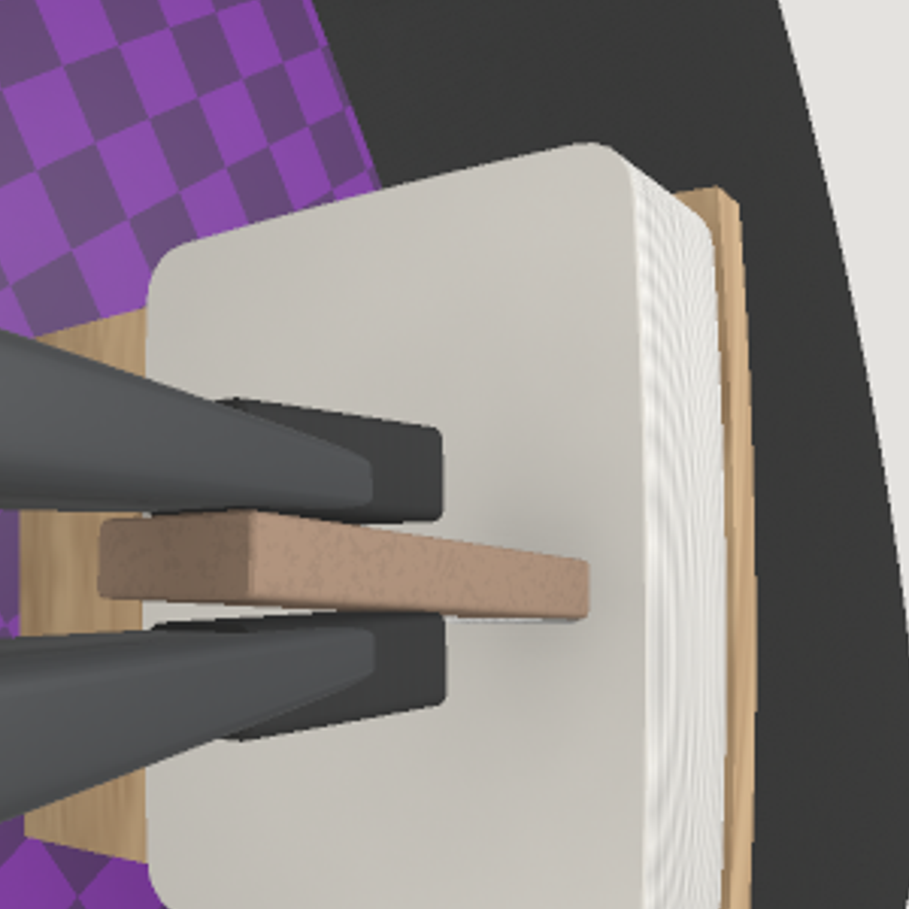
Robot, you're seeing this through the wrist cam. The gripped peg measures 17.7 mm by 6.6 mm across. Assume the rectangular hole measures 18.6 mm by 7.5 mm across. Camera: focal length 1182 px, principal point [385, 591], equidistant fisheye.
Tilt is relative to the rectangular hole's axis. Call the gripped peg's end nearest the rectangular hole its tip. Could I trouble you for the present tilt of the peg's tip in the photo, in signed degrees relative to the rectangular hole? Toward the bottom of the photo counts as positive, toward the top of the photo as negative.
+2°
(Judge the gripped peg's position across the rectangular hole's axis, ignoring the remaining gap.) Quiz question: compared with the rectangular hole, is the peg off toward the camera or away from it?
Toward it
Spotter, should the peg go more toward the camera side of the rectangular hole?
No
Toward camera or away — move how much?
2 mm away from the camera.
